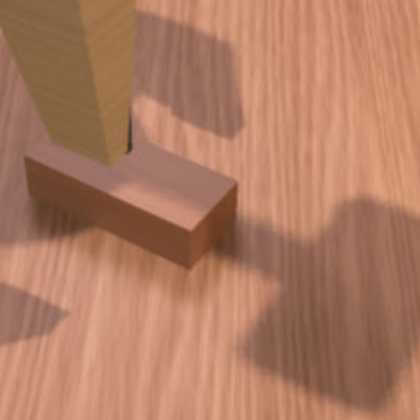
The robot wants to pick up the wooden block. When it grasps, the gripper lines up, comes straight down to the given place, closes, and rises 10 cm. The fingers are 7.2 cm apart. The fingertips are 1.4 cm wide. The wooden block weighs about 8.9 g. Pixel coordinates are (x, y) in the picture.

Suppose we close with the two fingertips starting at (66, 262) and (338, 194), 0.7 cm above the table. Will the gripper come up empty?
Yes.
